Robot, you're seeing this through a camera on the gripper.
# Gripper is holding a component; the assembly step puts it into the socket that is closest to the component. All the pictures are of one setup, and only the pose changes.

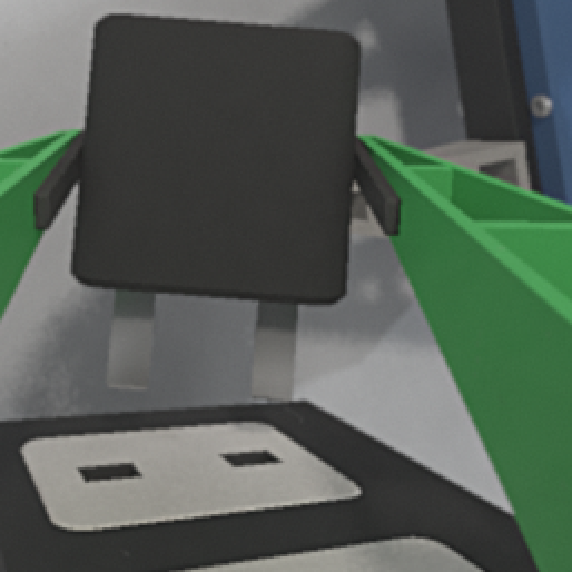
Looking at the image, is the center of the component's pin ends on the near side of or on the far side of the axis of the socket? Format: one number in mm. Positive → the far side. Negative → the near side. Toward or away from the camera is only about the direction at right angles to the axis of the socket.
+4.0
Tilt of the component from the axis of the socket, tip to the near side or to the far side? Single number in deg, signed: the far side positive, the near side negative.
+2
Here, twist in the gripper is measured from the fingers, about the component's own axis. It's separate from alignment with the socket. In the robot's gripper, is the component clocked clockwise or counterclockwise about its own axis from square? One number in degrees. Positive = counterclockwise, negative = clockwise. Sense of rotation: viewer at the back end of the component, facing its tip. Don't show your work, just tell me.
0
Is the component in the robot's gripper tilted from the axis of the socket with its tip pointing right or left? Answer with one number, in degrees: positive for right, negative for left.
-2
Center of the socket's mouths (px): (182, 465)
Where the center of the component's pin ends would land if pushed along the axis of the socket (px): (196, 456)

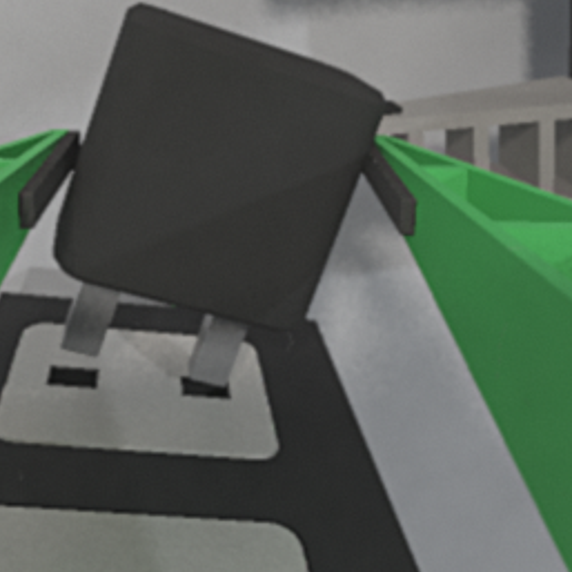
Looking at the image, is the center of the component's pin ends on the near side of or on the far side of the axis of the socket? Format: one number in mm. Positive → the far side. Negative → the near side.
0.0
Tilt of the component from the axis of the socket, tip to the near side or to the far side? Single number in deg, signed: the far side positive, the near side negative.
-1
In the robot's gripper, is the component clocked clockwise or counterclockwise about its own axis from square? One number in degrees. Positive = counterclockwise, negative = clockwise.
+9
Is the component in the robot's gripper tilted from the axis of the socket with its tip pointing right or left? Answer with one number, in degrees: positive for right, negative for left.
-12
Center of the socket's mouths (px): (139, 382)
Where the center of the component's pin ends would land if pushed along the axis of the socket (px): (140, 382)

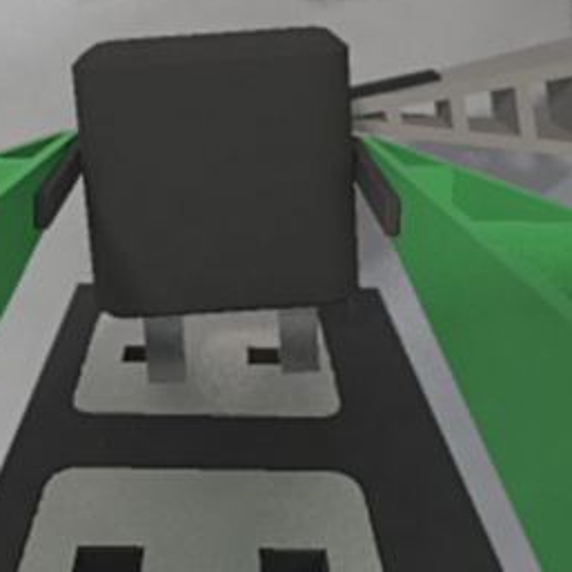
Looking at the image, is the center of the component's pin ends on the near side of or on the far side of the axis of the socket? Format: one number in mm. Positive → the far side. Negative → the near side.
-7.9
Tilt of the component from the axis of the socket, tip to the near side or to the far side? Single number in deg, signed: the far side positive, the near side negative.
-1
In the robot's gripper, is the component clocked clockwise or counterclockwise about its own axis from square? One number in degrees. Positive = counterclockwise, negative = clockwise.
0
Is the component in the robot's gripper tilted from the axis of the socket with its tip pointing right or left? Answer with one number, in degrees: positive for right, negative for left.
+5
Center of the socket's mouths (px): (208, 354)
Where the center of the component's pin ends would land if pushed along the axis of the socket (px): (234, 380)

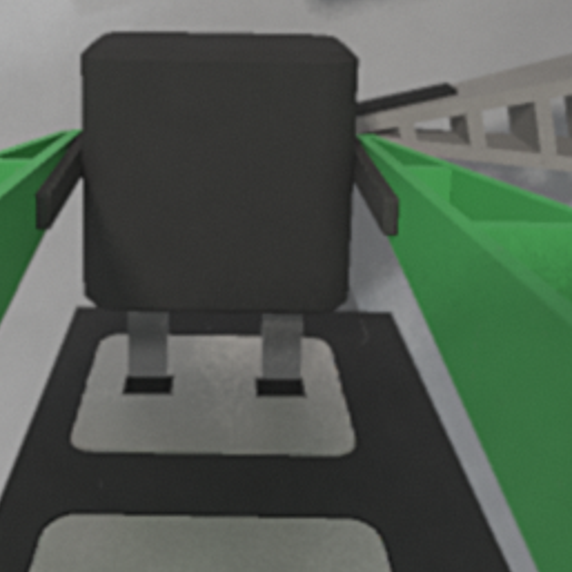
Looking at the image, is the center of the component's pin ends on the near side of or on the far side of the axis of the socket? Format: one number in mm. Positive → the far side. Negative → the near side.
0.0
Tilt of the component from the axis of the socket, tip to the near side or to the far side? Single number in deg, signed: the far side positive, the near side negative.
0
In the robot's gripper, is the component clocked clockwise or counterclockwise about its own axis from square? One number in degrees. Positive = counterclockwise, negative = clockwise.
0
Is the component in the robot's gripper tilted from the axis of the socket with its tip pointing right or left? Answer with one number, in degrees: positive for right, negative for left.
0
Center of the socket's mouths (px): (214, 386)
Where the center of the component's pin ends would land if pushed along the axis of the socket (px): (214, 386)

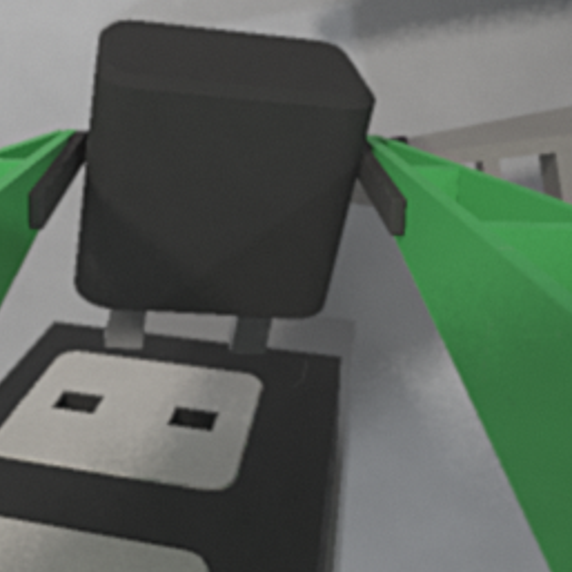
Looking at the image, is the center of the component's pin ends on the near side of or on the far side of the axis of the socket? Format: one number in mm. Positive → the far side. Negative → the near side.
-2.2
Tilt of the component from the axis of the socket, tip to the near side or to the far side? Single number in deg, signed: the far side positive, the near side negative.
+14
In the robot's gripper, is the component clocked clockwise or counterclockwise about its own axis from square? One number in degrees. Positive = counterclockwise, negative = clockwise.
+6
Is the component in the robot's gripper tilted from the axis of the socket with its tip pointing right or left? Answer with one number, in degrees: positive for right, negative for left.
-7
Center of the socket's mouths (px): (134, 410)
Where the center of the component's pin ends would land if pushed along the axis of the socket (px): (184, 415)

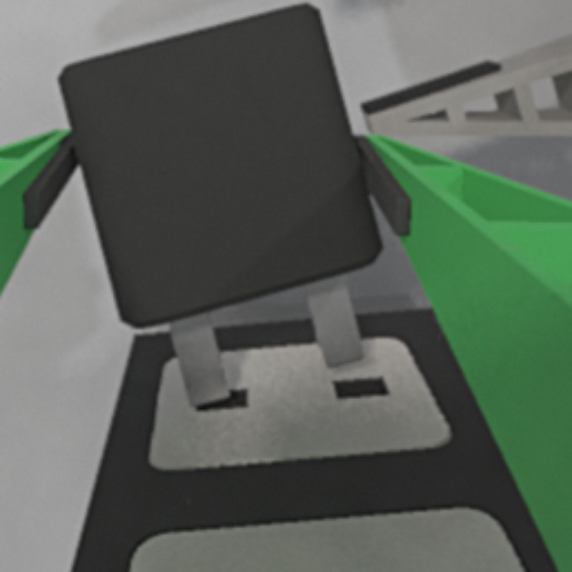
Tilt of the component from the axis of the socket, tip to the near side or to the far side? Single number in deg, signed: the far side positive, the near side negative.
-6
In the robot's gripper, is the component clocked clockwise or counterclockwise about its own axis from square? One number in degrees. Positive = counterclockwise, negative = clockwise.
+2
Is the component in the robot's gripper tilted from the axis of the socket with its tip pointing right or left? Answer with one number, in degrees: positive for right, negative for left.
+10
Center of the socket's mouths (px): (291, 393)
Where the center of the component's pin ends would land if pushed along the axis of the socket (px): (278, 395)

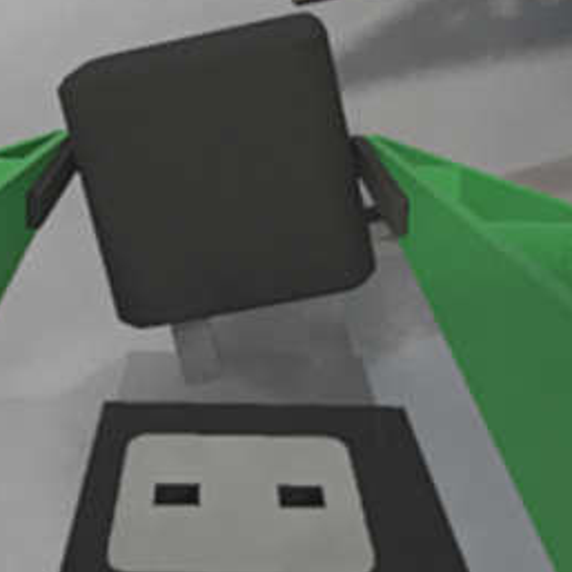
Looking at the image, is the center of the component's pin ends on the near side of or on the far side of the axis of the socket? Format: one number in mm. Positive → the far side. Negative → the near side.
-3.6
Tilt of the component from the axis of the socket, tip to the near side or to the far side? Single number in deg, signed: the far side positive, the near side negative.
+1
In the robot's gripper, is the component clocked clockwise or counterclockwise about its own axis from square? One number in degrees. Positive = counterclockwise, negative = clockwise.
-3
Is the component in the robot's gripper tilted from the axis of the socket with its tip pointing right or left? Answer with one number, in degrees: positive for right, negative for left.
+14
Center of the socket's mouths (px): (239, 495)
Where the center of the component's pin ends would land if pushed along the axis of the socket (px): (265, 511)
